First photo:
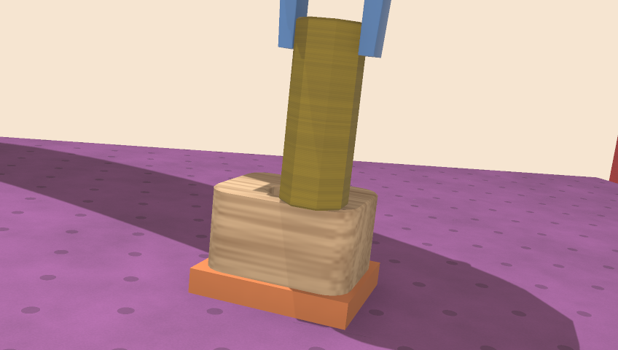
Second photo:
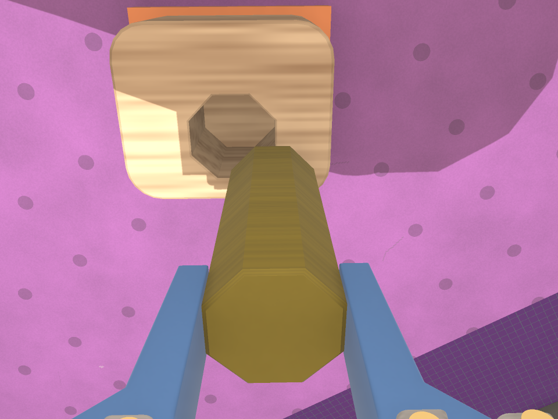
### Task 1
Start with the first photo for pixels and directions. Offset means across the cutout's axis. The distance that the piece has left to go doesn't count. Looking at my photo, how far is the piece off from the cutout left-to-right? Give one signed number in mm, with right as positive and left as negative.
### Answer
+7.8 mm
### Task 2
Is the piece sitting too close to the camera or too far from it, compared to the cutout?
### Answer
Too close
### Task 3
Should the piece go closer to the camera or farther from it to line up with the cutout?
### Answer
Farther
